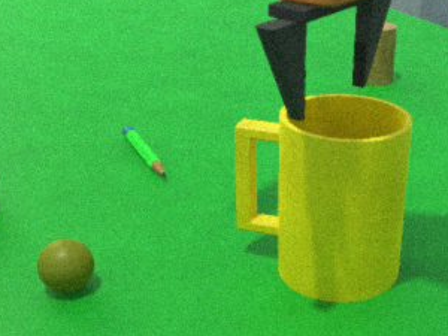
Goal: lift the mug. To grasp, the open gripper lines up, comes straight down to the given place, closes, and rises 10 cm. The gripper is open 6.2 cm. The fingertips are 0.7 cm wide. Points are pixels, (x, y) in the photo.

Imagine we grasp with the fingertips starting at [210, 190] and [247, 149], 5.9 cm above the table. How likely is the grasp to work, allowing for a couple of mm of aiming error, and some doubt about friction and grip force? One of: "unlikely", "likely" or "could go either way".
could go either way
